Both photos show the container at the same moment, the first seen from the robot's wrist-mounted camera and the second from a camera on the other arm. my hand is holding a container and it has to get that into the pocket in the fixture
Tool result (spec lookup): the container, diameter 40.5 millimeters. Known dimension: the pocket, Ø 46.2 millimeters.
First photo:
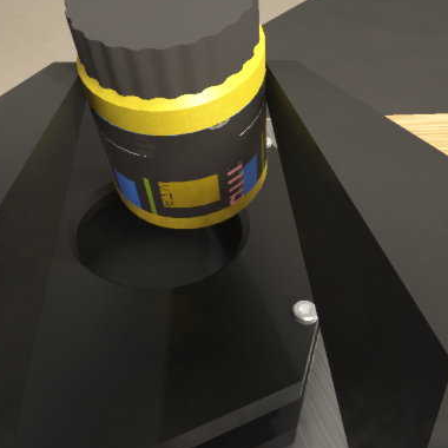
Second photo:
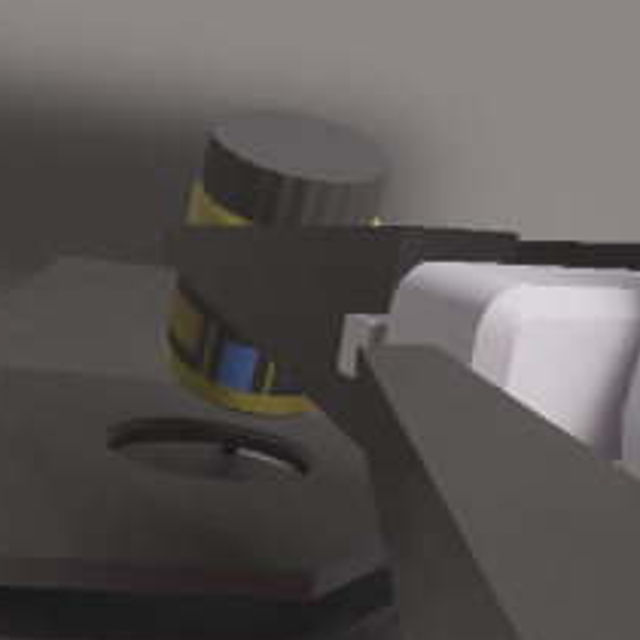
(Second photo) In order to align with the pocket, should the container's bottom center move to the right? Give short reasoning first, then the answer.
Bottom at (249, 373), pocket at (210, 447)
Gap along the axis ≈ 17.3 mm
Pushed straight in, it lands at (239, 444)
Its miss has a component of 29.0 px to the right
Scale that way ≈ 4.31 px/mm
Offset = 29.0 / 4.31 = 6.7 mm
=> no
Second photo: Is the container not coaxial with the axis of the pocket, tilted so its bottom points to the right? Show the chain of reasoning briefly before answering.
Bottom at (249, 373)
50 mm back along its center line: (295, 171)
If it were straight, that would be at (278, 153)
The difference has a component of 17.5 px to the right
At about 4.63 px/mm, that's 17.5 / 4.63 = 3.8 mm
Its upper end leans asin(3.8 / 50) = 4° that way, so its bottom points to the left
=> no
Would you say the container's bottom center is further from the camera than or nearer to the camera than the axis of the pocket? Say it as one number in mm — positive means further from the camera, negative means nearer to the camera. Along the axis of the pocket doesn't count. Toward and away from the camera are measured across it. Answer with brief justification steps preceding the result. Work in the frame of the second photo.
The second photo: bottom at (249, 373), pocket at (210, 447)
The first photo: bottom at (191, 168), pocket at (160, 221)
Let g be the gap along the axis, d the offset away from the second photo's camera, and s the offset to the right in the second photo
s ≈ 6.7 mm
In the second photo it looks 18.1 mm out along the axis: 0.96 g + 0.26 d = 18.1
In the first photo it looks 8.7 mm across the axis (right is positive): 0.62 d + 0.79 s = 8.7
Solving: g = 17.4 mm, d = 5.5 mm
=> 5.5
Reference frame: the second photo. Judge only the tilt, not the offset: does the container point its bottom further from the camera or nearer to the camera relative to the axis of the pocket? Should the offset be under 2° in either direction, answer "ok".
further
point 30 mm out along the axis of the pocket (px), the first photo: (157, 128)
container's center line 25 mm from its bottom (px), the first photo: (180, 101)
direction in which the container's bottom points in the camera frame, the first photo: [0.08, 0.71, 0.70]
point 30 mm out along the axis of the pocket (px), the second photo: (226, 319)
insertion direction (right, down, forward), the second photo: [-0.13, 0.96, 0.26]
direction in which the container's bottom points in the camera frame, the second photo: [-0.20, 0.82, 0.53]
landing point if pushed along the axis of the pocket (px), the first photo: (191, 219)
